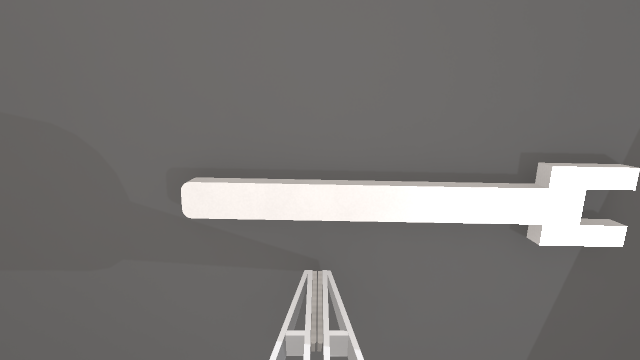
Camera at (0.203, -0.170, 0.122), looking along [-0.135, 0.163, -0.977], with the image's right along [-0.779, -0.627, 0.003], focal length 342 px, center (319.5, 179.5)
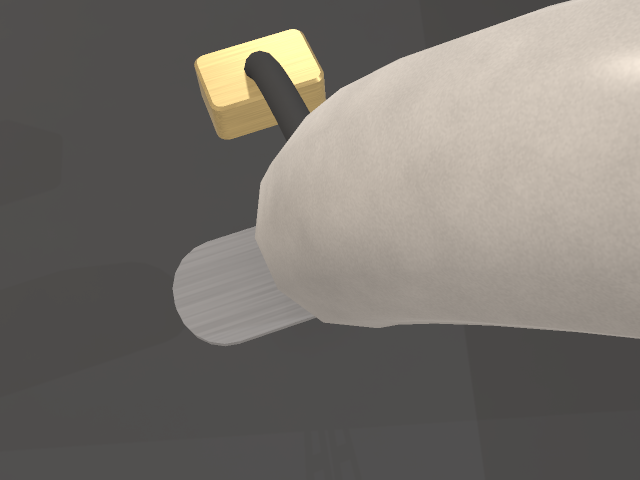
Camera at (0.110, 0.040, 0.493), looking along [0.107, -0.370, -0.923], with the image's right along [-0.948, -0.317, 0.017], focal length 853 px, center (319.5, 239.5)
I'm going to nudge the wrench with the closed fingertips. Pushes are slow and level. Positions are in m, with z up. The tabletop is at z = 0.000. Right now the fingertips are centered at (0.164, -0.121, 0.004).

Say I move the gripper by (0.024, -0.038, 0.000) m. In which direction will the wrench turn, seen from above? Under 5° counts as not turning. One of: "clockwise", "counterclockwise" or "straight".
clockwise
